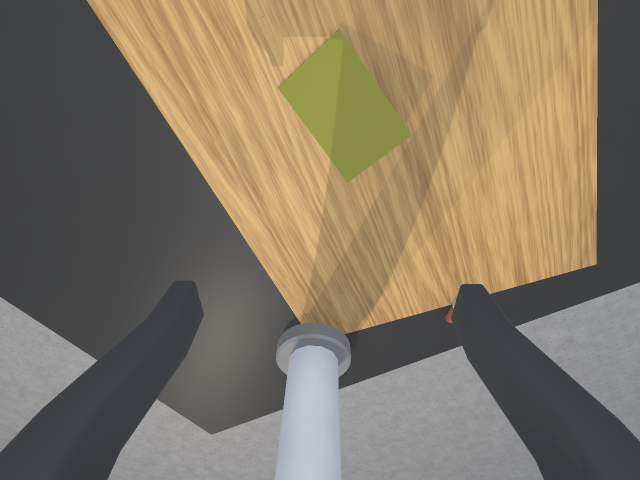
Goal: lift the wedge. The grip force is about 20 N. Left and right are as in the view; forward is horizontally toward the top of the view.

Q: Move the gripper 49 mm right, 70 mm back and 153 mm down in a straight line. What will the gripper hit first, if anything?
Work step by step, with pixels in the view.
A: Path of the gripper's tip: (326, 301) to (385, 236)
Height above the table: 189 mm to 37 mm
Nothing is in the way.
Answer: Nothing
